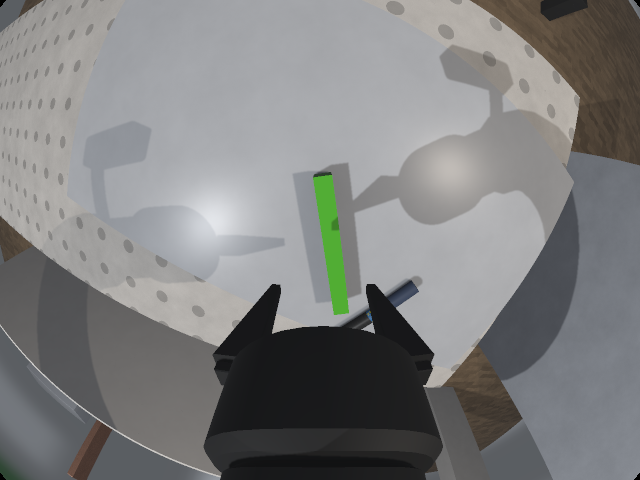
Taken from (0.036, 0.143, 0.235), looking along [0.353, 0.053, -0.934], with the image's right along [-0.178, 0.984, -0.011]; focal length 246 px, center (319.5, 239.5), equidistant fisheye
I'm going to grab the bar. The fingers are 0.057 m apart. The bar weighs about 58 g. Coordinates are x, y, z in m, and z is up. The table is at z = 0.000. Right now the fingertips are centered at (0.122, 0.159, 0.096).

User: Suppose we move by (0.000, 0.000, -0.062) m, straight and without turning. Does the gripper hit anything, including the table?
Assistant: No
